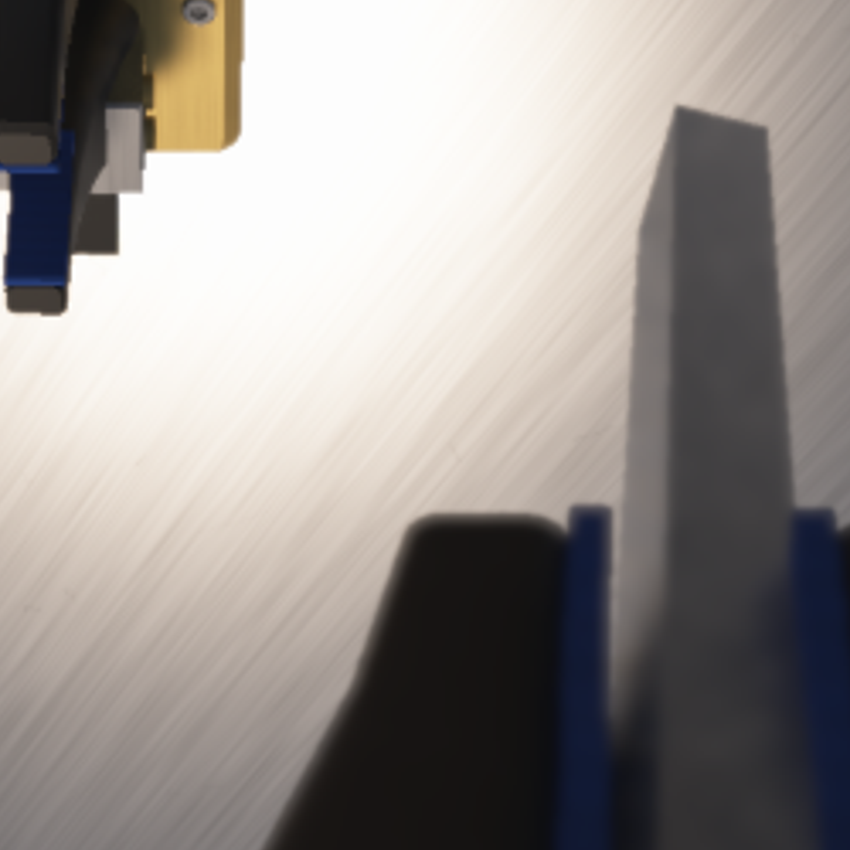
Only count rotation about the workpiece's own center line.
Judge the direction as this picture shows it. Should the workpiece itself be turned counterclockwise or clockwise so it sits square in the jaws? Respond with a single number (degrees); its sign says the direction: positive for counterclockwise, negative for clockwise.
14
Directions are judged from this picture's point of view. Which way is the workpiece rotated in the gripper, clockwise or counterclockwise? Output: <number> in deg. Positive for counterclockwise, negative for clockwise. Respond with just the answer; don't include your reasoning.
-14
